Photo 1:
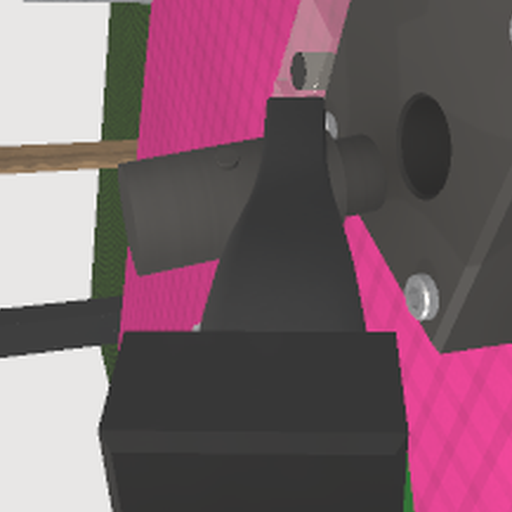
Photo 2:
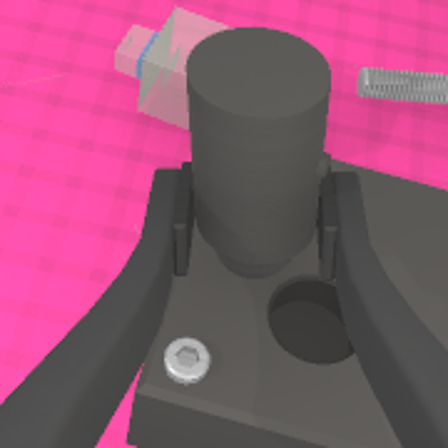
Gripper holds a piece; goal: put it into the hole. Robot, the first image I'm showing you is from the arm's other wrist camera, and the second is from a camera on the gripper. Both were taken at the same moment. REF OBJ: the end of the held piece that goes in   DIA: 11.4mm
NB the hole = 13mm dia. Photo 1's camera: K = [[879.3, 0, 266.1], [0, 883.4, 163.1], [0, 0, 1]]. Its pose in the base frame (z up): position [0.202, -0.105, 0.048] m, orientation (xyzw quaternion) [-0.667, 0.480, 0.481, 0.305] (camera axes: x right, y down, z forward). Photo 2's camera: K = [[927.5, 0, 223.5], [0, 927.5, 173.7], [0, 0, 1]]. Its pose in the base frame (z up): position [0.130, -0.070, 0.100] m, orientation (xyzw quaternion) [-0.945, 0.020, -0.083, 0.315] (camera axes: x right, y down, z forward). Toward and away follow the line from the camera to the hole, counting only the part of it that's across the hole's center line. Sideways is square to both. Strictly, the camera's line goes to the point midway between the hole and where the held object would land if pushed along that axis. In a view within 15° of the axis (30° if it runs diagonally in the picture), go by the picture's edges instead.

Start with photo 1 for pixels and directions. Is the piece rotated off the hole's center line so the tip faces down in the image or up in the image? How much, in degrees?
Up, 7.1 deg
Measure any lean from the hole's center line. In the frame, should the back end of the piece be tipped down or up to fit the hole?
up
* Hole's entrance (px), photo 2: (316, 318)
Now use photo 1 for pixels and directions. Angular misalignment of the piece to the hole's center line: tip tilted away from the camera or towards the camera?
Towards
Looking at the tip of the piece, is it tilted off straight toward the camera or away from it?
Toward
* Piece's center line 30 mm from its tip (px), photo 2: (257, 104)
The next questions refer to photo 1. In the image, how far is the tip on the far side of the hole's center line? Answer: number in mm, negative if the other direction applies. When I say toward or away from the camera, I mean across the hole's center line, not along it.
13.2
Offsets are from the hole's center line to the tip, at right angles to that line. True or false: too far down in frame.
True
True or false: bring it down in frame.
False
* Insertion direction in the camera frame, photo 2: [-0.14, 0.60, 0.79]
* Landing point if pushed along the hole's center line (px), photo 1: (376, 171)
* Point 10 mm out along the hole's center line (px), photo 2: (333, 281)
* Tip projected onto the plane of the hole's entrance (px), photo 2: (253, 250)
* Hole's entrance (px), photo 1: (422, 146)
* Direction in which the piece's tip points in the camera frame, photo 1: [0.95, -0.18, 0.25]
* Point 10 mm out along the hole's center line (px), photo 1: (354, 150)
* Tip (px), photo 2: (254, 247)
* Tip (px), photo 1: (370, 172)
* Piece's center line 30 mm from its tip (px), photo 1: (169, 212)
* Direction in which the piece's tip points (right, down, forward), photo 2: [0.01, 0.63, 0.78]
